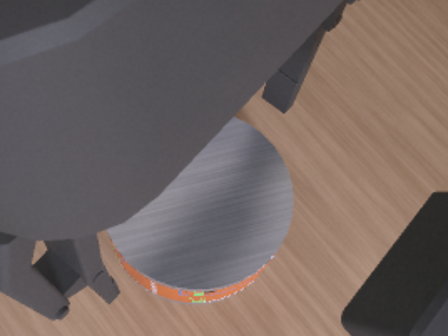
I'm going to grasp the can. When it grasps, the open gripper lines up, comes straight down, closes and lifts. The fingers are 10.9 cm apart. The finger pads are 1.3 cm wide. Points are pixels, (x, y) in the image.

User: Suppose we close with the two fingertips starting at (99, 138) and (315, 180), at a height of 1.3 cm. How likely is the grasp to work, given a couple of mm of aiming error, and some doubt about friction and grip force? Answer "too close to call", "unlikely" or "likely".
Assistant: too close to call
